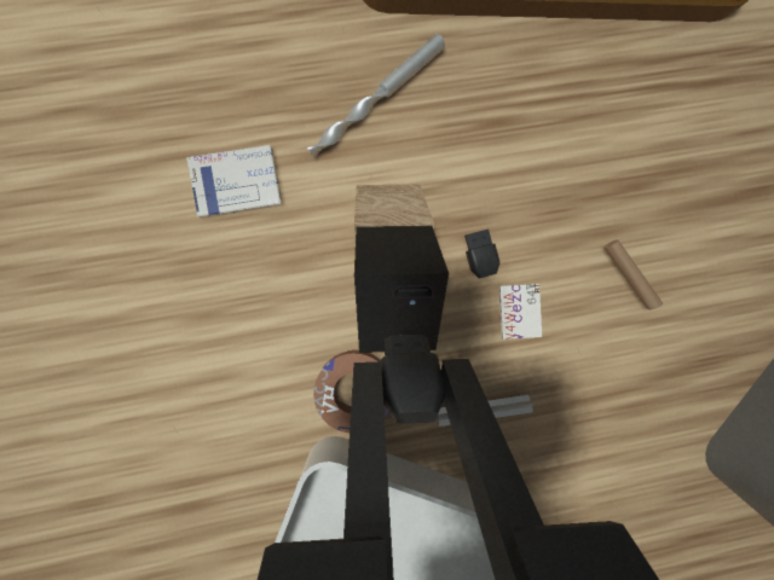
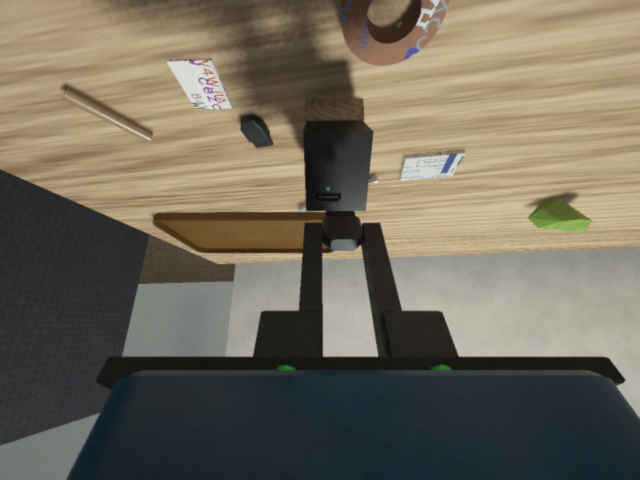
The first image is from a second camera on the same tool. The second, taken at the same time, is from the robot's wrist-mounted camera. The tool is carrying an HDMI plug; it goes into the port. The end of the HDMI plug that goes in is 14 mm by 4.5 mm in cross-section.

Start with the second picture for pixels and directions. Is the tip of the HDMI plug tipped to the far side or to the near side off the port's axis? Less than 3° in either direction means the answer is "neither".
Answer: neither
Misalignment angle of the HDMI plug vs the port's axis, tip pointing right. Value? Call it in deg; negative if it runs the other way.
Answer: 0.0
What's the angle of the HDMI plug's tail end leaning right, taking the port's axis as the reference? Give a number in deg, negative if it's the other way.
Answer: 0.0
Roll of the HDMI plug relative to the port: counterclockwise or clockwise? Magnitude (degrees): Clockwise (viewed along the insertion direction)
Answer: 0.2° clockwise
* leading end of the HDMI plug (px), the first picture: x=406, y=339
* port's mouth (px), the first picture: x=413, y=291
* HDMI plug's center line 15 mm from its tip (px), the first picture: x=411, y=378
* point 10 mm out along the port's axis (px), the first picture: x=416, y=309
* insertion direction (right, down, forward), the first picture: [-0.06, -0.63, 0.78]
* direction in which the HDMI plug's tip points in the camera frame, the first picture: [-0.06, -0.63, 0.78]
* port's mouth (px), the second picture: x=327, y=197
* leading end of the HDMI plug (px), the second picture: x=339, y=215
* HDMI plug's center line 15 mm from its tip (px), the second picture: x=341, y=230
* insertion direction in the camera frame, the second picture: [0.00, -0.53, 0.85]
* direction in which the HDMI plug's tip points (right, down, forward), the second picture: [0.00, -0.53, 0.85]
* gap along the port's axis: 0.0231 m
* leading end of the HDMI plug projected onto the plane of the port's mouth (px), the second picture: x=337, y=196
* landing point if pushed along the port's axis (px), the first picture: x=399, y=293
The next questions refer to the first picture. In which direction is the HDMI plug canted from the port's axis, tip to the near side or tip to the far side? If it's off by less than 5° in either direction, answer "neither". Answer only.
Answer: neither
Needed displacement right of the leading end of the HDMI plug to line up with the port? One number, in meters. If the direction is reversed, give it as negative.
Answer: 0.0052
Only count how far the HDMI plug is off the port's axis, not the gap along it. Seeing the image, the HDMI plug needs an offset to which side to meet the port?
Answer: The right
